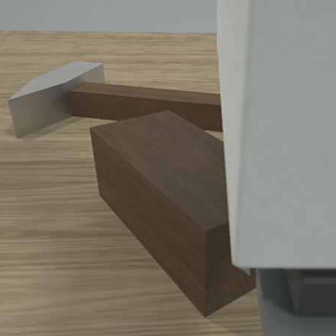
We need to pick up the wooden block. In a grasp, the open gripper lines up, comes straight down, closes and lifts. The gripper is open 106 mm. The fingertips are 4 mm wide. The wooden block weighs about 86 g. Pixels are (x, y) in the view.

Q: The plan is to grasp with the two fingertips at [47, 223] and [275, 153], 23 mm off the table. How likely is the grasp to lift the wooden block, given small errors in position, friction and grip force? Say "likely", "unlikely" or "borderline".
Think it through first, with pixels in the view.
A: Way in: clear.
The fingers overlap it by 13 mm from their tips.
Width at the pads: 41 mm
Once gripped, the pads press on it head-on.
Weight: about 86 g
Center of mass: [183, 192], 2 mm horizontally from the middle of where it's gripped
The pads can hold that.
Answer: likely
